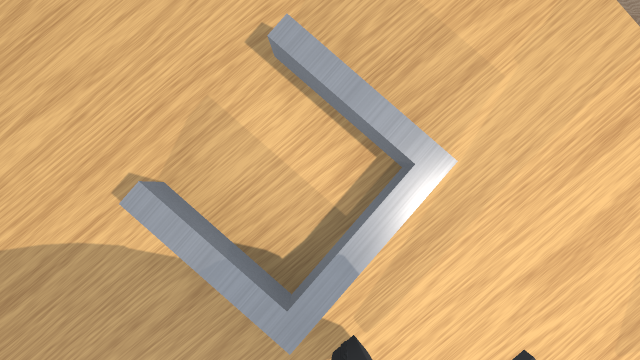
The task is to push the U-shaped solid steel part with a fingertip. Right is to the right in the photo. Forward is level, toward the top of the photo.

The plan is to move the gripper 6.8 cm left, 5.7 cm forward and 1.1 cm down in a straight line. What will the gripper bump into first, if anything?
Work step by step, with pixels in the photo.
Path of the gripper's tip: (349, 351) to (237, 249)
Height above the table: 1.1 cm to 0.1 cm
After 2.1 cm, a finger hits the U-shaped solid steel part at (299, 343).
Answer: The U-shaped solid steel part
